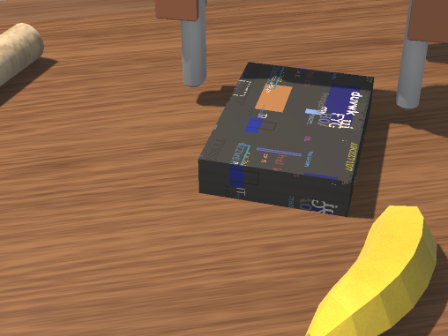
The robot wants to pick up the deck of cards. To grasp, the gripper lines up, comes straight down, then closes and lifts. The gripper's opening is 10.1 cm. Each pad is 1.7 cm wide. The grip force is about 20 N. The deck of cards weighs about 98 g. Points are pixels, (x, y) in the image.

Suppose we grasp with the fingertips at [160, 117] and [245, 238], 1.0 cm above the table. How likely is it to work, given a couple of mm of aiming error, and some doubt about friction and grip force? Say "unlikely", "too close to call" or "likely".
unlikely
